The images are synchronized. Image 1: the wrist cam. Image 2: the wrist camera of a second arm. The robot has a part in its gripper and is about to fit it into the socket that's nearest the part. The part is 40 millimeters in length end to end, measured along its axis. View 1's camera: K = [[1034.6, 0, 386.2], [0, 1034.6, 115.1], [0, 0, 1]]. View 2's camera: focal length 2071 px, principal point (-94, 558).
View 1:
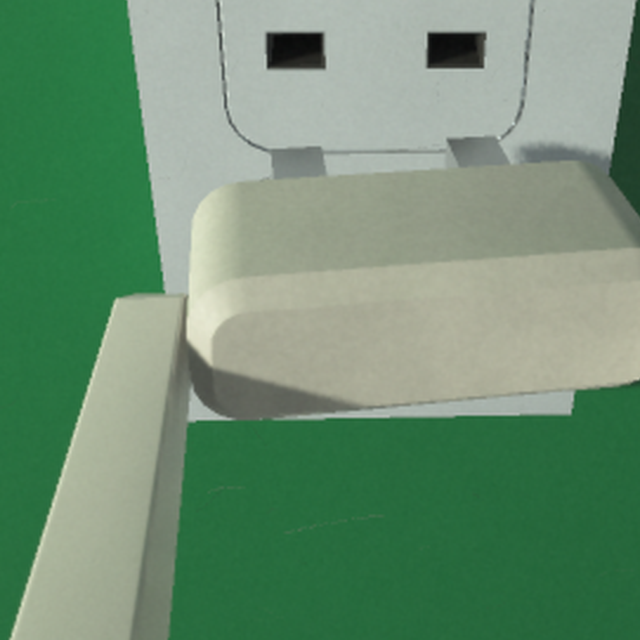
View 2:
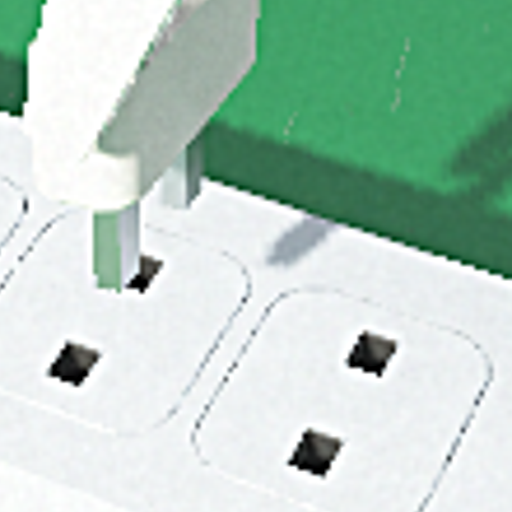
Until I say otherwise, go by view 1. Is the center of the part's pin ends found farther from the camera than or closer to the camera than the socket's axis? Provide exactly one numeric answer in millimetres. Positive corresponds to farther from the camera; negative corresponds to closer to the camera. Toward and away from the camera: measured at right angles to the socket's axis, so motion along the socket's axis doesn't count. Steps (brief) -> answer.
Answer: View 1: leading end at (383, 154), socket at (376, 50)
View 2: leading end at (150, 239), socket at (106, 316)
Let g be the gap along the axis, d the offset away from view 1's camera, and s the offset to the right in view 1
s ≈ 0.2 mm
In view 1 it looks 13.1 mm out along the axis: 0.48 g + 0.88 d = 13.1
In view 2 it looks 11.2 mm out along the axis: 0.72 g - 0.22 d + 0.66 s = 11.2
Solving: g = 17.1 mm, d = 5.6 mm
Answer: 5.6

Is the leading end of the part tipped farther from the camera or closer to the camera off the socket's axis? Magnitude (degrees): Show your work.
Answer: Leading end at (383, 154)
30 mm back along its center line: (425, 286)
If it were straight, that would be at (393, 321)
The difference has a component of 29.1 px closer to the camera
At about 7.46 px/mm, that's 29.1 / 7.46 = 3.9 mm
Its back end leans asin(3.9 / 30) = 7° that way, so its leading end points farther from the camera
Answer: 7 degrees farther

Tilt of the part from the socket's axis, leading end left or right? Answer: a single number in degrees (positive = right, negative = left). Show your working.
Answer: Leading end at (383, 154)
30 mm back along its center line: (425, 286)
If it were straight, that would be at (393, 321)
The difference has a component of 33.5 px right
At about 9.94 px/mm, that's 33.5 / 9.94 = 3.4 mm
Its back end leans asin(3.4 / 30) = 7° that way, so its leading end points left
Answer: -7

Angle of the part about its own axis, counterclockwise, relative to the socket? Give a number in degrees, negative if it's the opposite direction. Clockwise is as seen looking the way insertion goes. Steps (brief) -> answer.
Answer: Across its leading end, its midline runs from (270, 161) to (493, 148)
Matched to the socket, that would run from (270, 161) to (493, 148)
So it's rolled about 0°
Answer: 0

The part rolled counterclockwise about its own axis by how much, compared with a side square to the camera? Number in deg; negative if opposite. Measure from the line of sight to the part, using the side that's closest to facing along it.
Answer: -16

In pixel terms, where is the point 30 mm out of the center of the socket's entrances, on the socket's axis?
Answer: (383, 177)

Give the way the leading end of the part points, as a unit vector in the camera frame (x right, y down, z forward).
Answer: [-0.14, -0.40, 0.90]

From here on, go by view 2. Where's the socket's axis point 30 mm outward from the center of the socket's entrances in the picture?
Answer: (118, 159)

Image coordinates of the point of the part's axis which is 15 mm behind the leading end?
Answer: (149, 147)

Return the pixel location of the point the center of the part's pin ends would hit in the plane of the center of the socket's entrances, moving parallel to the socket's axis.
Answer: (142, 326)

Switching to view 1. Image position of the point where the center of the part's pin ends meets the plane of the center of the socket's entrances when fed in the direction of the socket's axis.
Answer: (379, 86)
